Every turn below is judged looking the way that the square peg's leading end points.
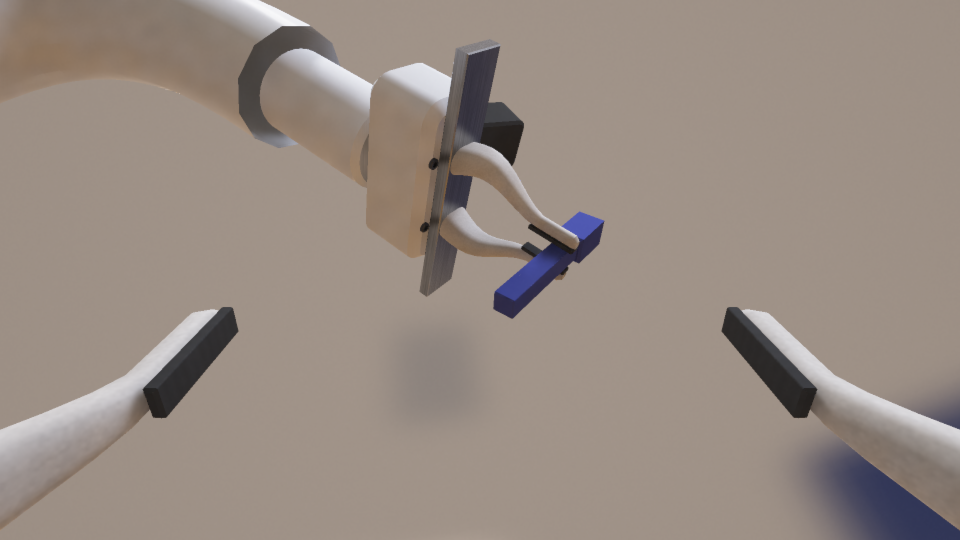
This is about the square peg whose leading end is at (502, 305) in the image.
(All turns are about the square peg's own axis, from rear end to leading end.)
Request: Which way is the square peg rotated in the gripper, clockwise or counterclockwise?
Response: clockwise
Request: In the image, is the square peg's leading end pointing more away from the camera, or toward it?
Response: toward
